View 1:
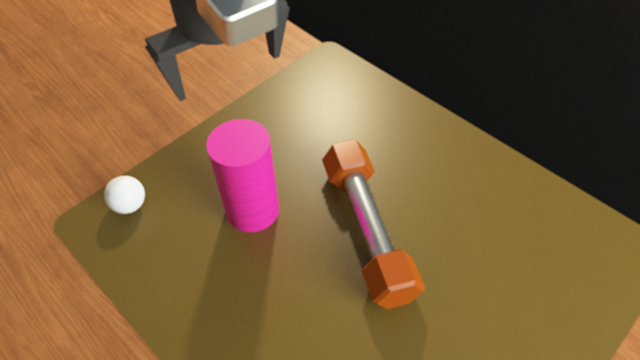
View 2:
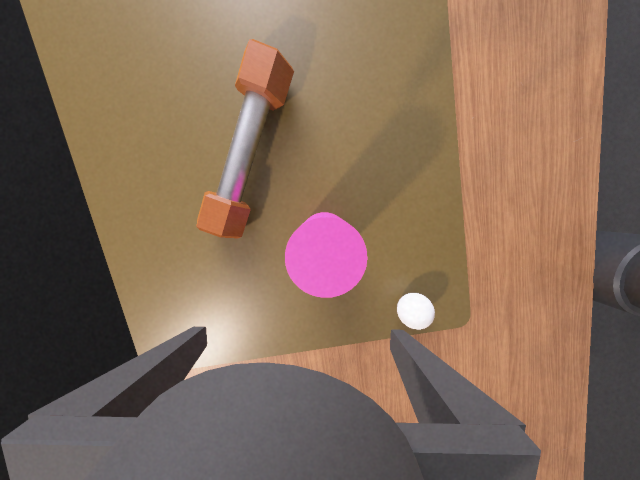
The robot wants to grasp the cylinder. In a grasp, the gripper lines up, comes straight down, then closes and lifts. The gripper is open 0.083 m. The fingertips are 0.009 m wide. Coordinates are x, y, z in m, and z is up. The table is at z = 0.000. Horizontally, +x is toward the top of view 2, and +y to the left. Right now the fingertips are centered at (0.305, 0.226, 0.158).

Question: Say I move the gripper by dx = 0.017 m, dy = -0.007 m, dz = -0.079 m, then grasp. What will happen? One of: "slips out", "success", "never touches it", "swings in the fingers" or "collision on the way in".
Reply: success
